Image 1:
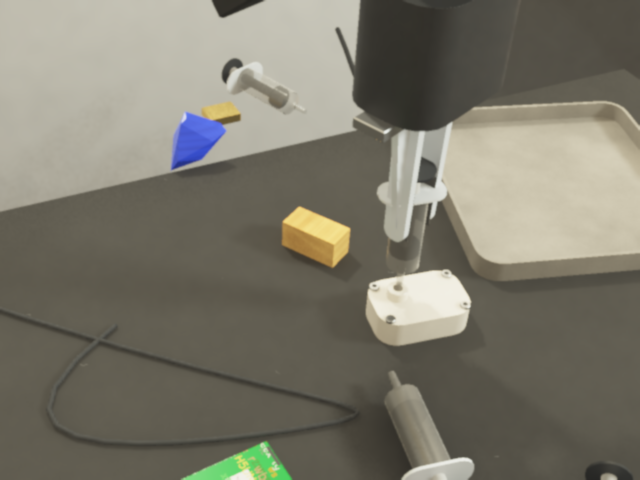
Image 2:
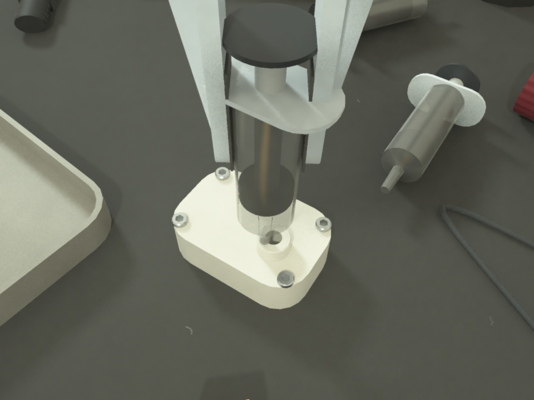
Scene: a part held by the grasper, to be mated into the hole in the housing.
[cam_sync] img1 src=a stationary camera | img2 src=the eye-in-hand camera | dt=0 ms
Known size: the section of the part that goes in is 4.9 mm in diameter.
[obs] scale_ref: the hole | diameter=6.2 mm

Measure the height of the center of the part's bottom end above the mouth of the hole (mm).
0.2 mm

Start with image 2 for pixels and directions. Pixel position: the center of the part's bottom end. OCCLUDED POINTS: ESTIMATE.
(264, 240)

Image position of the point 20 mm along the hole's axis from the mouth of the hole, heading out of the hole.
(275, 203)

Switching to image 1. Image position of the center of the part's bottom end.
(399, 283)

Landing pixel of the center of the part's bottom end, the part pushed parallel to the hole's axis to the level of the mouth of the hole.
(399, 284)

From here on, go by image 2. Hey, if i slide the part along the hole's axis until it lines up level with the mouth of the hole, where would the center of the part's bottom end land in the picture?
(264, 240)

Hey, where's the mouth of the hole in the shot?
(273, 237)

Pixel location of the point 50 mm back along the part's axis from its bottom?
(268, 140)

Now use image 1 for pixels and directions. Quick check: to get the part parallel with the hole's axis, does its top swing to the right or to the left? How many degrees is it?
0°

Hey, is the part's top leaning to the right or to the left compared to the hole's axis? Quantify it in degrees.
0°

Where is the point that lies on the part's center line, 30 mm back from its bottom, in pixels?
(404, 245)

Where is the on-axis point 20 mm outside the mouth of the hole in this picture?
(401, 262)

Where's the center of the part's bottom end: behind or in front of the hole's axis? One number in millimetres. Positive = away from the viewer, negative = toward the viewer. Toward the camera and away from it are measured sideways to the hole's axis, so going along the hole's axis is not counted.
3.5

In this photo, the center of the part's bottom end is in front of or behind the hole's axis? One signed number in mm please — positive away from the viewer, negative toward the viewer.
3.5

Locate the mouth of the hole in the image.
(397, 287)

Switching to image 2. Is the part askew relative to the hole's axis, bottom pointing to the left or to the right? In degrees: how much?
left, 1°

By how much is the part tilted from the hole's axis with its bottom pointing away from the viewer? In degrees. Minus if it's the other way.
0
